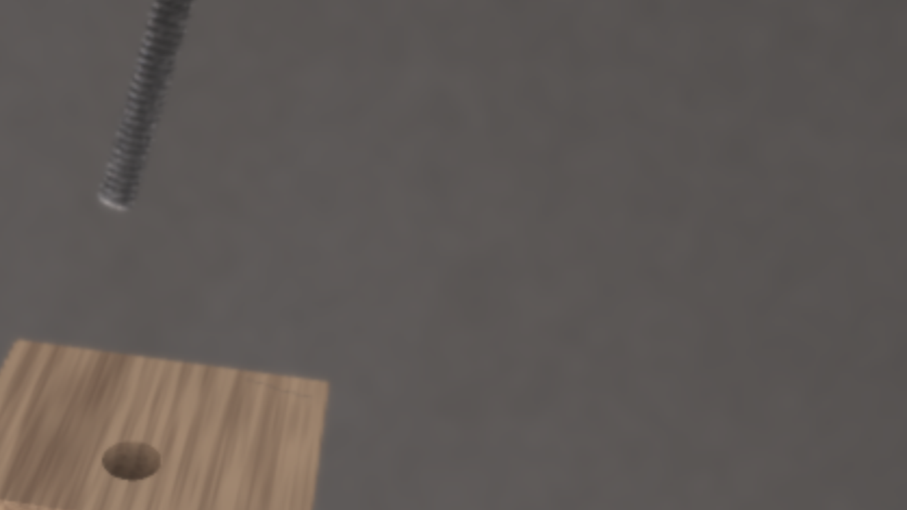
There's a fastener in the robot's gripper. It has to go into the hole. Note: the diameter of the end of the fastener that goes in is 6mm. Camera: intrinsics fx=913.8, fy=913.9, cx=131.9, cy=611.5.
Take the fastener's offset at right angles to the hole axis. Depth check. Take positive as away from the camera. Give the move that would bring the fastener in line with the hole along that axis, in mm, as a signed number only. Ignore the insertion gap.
-58.7
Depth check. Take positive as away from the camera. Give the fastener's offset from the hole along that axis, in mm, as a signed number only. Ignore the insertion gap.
+58.7
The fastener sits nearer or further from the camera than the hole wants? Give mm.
Further, 58.7 mm.
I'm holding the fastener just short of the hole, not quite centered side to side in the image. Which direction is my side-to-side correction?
Rightward.
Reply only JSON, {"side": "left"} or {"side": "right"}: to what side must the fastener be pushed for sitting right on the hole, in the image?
{"side": "right"}
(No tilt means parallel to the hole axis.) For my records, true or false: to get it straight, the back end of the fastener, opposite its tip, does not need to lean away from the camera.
True
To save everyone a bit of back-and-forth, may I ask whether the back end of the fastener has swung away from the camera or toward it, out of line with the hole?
Away
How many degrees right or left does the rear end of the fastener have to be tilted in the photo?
17° left.
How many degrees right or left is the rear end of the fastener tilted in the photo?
17° right.
